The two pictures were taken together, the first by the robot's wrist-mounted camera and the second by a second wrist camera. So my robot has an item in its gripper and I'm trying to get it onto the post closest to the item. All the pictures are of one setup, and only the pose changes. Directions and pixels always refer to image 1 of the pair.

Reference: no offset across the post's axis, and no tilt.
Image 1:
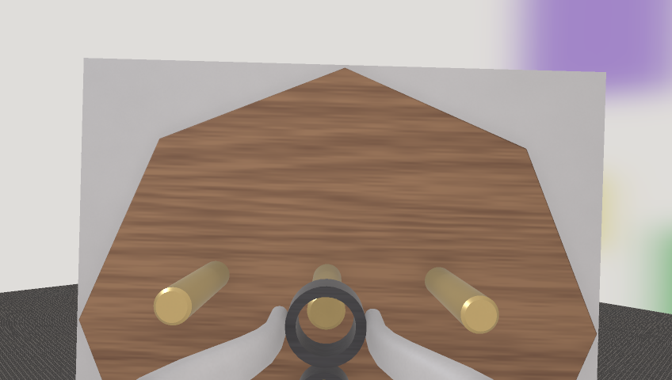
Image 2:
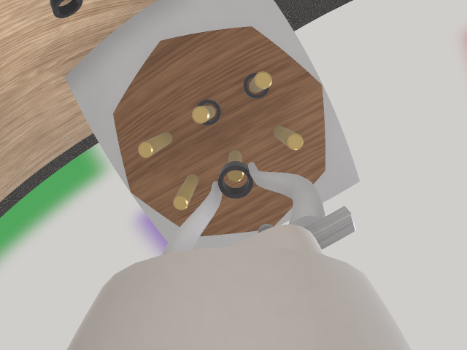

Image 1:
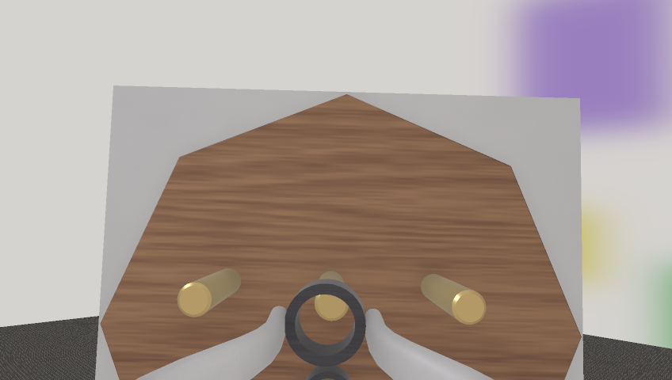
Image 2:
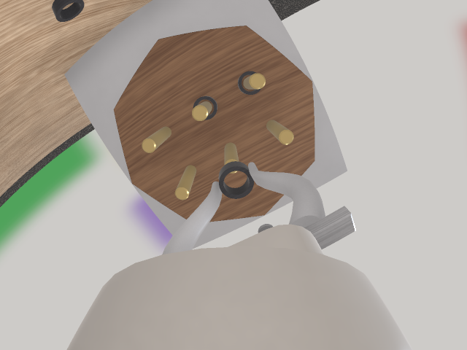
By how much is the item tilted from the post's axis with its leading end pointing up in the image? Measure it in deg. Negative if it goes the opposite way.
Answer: 0
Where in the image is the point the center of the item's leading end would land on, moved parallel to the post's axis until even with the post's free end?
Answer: (327, 303)
